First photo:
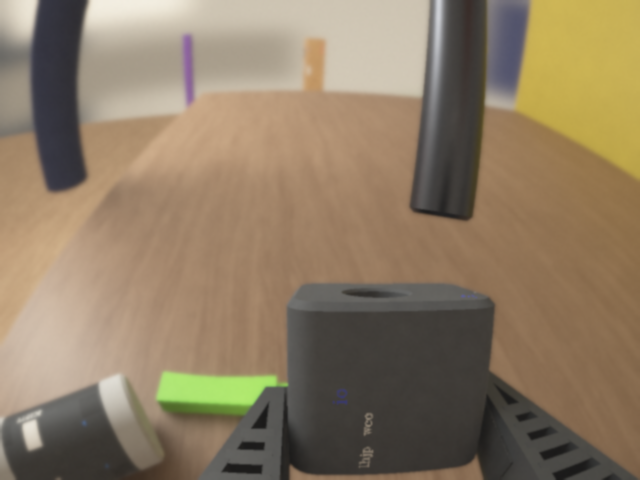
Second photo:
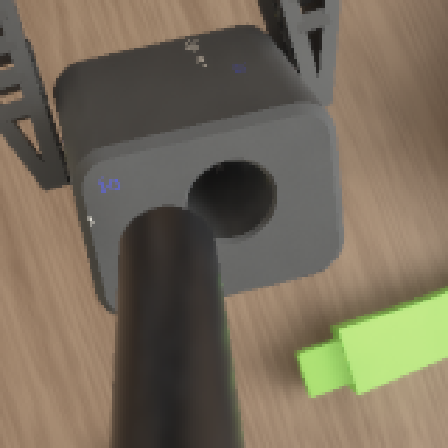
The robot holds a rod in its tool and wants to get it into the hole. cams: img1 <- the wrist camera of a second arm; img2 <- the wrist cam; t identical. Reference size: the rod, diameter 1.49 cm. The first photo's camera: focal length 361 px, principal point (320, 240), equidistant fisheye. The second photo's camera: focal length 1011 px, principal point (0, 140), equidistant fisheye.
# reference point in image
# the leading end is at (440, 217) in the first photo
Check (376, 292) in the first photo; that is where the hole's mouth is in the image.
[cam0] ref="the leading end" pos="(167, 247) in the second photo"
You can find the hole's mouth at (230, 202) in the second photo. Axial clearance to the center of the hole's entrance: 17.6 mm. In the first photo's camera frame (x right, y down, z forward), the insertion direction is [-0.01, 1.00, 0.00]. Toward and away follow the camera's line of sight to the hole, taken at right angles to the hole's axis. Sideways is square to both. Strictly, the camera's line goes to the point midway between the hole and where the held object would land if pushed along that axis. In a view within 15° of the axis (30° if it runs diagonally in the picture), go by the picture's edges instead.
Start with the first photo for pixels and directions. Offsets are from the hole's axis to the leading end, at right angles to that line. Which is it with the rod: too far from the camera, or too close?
Too close to the camera, 3 mm.
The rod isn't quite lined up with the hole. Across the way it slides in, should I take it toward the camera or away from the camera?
away
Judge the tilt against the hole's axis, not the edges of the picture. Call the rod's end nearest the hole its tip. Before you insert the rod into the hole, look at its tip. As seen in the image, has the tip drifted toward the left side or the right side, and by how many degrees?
The left side, 8.8 degrees
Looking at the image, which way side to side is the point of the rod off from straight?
Left
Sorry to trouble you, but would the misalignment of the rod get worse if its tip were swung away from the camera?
Yes
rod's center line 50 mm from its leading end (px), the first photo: (458, 17)
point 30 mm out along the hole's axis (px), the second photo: (276, 302)
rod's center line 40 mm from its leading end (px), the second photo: (174, 399)
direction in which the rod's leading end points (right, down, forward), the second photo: [0.12, -0.35, 0.93]
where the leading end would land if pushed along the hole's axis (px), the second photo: (148, 192)
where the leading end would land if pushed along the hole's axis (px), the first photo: (438, 295)
